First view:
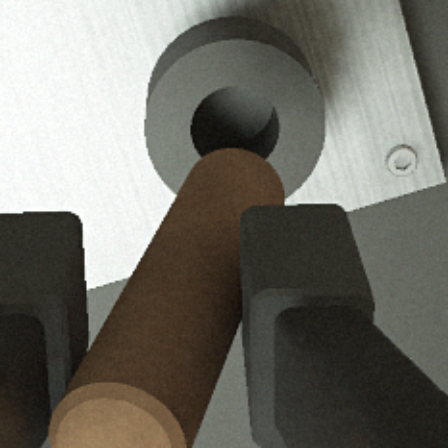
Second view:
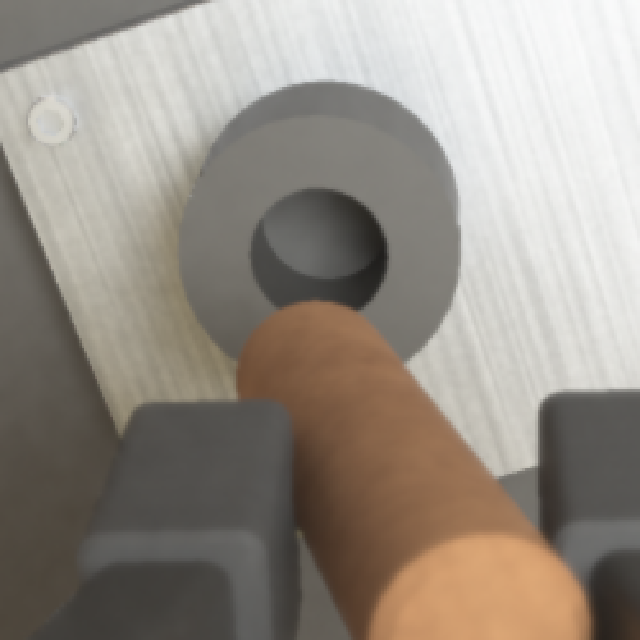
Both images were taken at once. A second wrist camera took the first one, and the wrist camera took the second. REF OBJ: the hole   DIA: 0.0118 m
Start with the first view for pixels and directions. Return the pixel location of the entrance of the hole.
(234, 129)

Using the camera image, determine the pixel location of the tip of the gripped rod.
(236, 193)

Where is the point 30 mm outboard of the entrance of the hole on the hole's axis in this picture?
(244, 204)

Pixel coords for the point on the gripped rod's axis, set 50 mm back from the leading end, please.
(126, 423)

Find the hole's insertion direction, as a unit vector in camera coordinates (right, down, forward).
[0.03, -0.39, 0.92]

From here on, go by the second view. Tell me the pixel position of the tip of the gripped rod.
(311, 375)

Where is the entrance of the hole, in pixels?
(319, 256)

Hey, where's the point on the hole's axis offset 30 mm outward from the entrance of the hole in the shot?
(297, 371)

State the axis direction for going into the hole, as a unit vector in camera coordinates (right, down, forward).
[0.03, -0.39, 0.92]

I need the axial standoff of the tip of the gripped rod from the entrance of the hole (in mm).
28 mm

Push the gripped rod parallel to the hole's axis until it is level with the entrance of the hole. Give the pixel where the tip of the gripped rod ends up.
(330, 266)

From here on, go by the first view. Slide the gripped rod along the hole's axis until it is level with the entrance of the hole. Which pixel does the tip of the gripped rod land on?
(228, 123)

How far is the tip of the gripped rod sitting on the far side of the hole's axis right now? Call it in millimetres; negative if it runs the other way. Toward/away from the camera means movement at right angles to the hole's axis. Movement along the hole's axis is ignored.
-1

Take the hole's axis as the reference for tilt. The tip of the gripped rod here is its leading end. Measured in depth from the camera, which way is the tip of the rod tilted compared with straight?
Toward the camera

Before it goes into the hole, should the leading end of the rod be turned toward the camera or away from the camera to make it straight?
away

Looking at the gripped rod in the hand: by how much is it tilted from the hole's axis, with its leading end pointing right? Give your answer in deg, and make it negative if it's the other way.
12.9

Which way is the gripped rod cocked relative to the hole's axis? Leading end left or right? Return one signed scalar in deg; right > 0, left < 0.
12.9

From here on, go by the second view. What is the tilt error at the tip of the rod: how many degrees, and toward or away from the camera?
6.3° away from the camera
